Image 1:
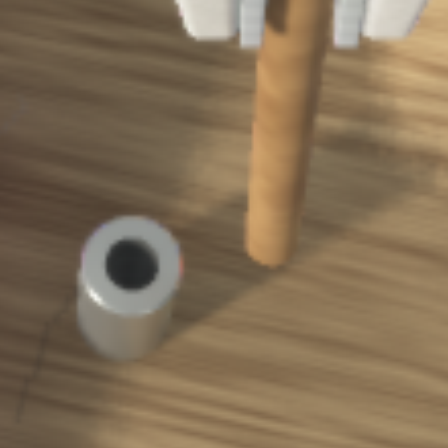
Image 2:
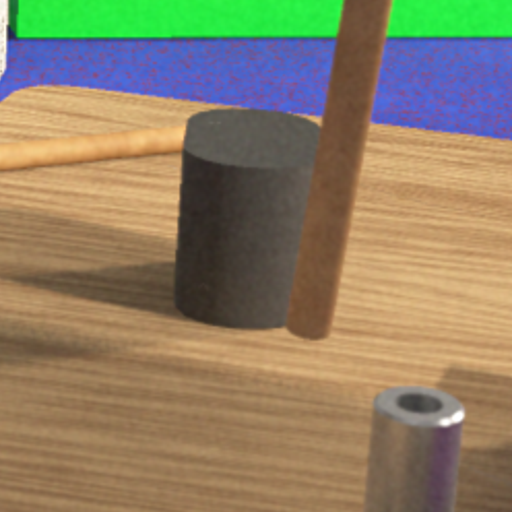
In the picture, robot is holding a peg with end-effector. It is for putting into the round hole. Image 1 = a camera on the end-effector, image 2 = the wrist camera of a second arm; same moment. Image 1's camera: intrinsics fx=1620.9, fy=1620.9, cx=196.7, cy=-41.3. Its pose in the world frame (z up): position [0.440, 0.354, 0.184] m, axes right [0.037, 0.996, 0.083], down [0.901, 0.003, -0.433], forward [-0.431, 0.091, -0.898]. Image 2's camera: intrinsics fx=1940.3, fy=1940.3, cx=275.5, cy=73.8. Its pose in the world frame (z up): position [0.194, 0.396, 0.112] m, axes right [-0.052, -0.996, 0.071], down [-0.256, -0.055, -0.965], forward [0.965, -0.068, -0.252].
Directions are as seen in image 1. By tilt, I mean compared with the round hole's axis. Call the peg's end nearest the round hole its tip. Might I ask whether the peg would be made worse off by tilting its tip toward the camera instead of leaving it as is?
Yes

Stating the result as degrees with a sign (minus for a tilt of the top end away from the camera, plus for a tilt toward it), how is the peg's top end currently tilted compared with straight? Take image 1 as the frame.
-4°

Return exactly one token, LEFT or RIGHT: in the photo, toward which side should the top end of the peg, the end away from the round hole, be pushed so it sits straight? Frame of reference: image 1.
RIGHT

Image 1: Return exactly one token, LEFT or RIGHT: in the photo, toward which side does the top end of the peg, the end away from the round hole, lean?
LEFT

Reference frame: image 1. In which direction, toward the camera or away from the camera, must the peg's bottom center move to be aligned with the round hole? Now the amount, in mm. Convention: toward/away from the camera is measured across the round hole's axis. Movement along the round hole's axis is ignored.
Toward, 4.3 mm

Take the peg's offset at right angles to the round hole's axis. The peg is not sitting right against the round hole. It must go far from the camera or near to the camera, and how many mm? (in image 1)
Near to the camera, by 4.3 mm.
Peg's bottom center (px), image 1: (271, 240)
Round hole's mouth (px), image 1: (132, 264)
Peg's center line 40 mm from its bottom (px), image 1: (292, 46)
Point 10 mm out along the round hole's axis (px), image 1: (137, 236)
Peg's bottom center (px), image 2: (308, 329)
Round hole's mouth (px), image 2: (418, 403)
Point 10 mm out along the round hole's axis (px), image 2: (426, 321)
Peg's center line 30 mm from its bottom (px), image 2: (353, 81)
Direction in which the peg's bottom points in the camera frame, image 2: [-0.15, 0.93, 0.34]
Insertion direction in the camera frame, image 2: [-0.07, 0.97, 0.25]
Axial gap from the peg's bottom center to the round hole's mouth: 8.3 mm
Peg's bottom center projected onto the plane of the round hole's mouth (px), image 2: (302, 397)
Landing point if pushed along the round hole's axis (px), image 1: (261, 263)

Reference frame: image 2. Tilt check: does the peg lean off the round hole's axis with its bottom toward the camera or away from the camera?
Away
